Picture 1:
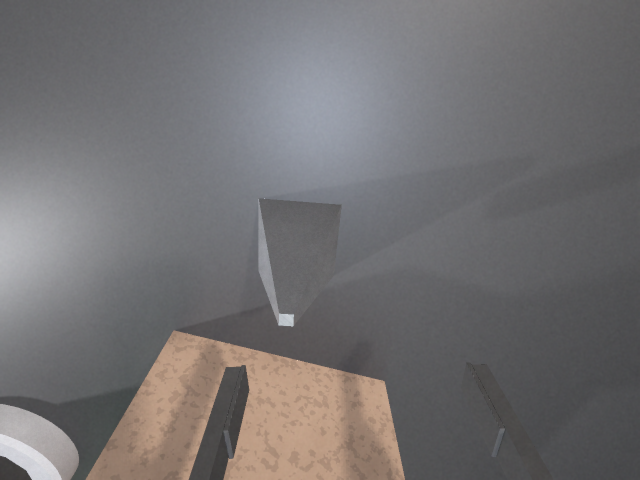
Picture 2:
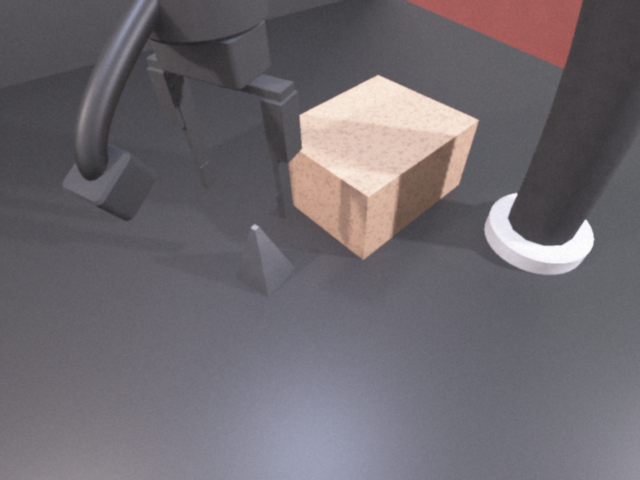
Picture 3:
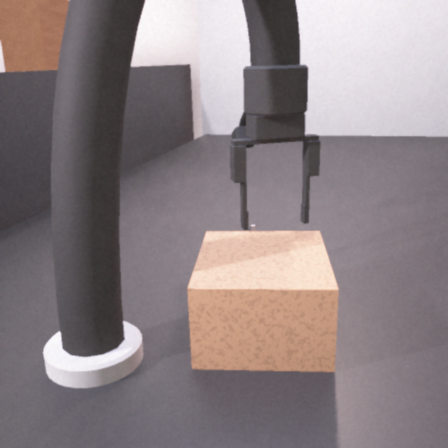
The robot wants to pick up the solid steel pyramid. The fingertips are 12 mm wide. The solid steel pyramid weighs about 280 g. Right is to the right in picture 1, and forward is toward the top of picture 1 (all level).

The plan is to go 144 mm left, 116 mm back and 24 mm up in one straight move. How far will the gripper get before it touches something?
About 54 mm
